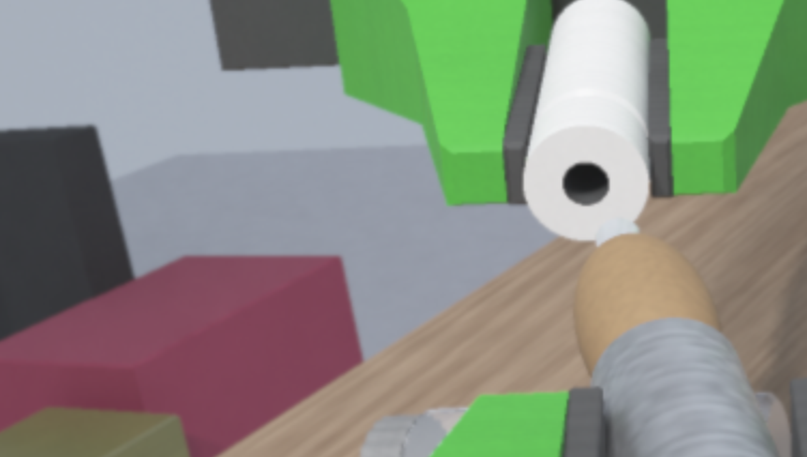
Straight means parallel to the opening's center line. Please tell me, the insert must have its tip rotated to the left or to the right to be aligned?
To the right.

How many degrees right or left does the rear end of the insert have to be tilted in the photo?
10.0° left.

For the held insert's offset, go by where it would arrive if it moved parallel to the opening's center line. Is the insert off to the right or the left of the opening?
It's off to the right.

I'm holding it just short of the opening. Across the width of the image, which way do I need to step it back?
To the left.

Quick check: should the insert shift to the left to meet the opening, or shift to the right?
It should shift to the left.
